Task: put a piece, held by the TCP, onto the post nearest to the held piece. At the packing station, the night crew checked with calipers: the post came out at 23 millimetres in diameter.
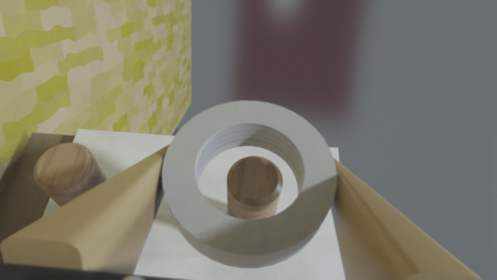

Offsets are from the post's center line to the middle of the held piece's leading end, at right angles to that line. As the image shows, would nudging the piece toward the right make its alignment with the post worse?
No
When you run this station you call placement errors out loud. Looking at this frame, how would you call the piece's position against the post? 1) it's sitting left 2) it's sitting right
1
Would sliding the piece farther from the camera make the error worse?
No
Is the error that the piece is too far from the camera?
No
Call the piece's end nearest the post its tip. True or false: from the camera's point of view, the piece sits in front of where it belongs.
True
